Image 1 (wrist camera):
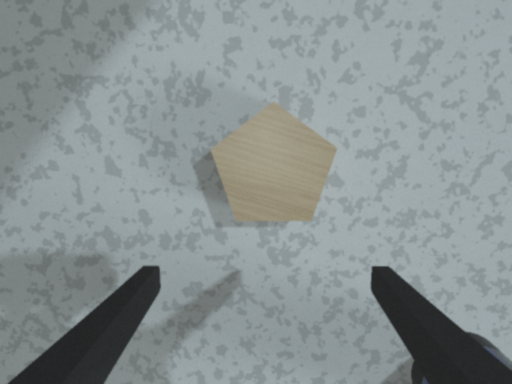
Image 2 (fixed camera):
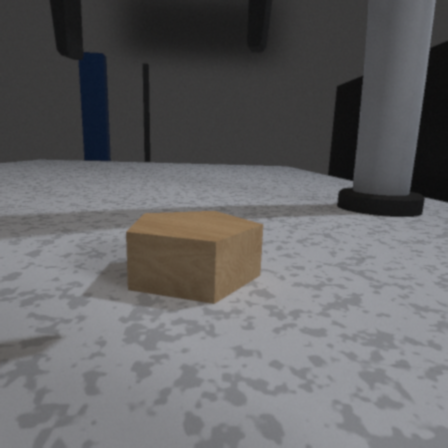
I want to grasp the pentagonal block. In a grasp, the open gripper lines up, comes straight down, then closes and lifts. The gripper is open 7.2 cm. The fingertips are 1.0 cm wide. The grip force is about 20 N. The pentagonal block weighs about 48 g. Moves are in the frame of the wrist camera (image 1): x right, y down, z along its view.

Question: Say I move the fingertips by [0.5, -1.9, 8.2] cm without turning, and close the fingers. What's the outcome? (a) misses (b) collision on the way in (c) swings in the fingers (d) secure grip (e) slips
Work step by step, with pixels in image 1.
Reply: Open fingertips: [207, 210] and [330, 209]
Their height above the table: 1.4 cm
Way in: clear.
The fingers overlap it by 1.3 cm from their tips.
Width at the pads: 4.5 cm
Once gripped, the pads press on it about 20° from head-on.
Weight: about 48 g
Center of mass: [273, 166], 2.6 cm horizontally from the middle of where it's gripped
The pads can hold that.
Answer: d

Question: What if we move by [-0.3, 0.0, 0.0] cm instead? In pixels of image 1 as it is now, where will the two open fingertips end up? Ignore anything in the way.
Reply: [153, 276] and [363, 277]

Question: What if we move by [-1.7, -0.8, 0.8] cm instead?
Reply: [119, 248] and [315, 248]

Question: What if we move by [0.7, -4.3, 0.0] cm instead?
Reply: [181, 152] and [392, 151]
